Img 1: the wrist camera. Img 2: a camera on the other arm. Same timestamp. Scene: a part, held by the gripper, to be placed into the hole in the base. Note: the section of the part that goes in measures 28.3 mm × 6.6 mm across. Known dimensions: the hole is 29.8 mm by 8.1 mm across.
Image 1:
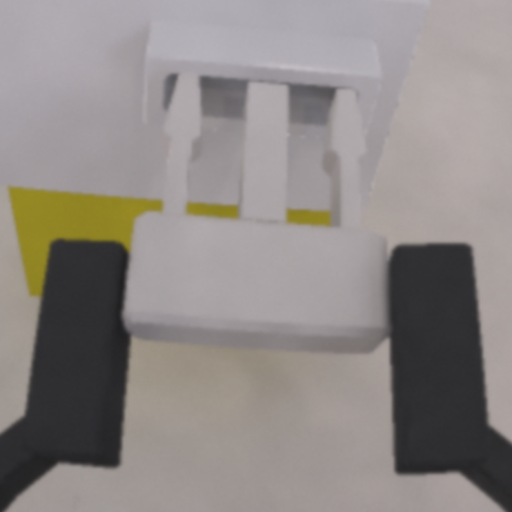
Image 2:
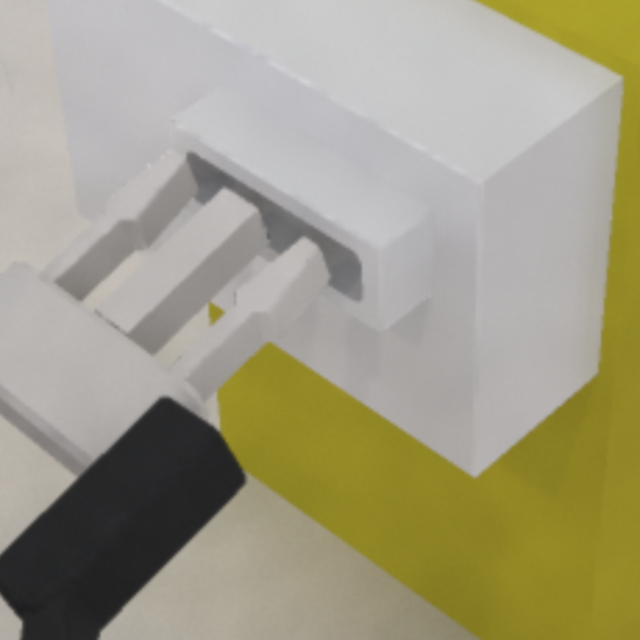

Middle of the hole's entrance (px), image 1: [260, 101]
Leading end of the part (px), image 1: [266, 94]
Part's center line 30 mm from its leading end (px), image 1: [258, 290]
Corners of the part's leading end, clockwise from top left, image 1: [179, 71], [356, 90], [346, 115], [177, 98]
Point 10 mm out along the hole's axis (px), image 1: [261, 146]
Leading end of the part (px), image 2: [249, 212]
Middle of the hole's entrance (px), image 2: [272, 225]
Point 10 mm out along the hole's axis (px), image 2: [212, 267]
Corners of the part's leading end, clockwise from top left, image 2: [170, 147], [319, 246], [331, 280], [184, 181]
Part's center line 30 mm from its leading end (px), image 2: [68, 386]
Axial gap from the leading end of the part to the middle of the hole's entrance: 3.7 mm
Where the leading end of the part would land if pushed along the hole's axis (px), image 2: [271, 197]
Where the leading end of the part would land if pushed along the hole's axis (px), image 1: [265, 78]
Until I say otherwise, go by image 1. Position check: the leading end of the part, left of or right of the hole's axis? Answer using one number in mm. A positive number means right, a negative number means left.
0.8
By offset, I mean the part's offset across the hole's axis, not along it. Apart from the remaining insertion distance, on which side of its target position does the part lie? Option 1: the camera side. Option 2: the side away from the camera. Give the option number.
1
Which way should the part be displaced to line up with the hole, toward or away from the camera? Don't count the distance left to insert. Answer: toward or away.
away
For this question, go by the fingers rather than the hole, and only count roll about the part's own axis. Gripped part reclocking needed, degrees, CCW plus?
+10°
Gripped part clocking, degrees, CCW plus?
-10°
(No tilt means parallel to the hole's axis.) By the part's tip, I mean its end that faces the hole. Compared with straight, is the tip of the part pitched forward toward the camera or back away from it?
The tip is pitched forward toward the camera.
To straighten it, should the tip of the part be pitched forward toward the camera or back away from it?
The tip should be pitched back away from the camera.
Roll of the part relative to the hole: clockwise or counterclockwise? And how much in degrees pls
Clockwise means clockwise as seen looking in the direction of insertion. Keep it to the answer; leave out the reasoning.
0 degrees
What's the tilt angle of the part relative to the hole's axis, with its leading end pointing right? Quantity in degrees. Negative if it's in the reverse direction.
3
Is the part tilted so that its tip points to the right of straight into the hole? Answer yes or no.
yes
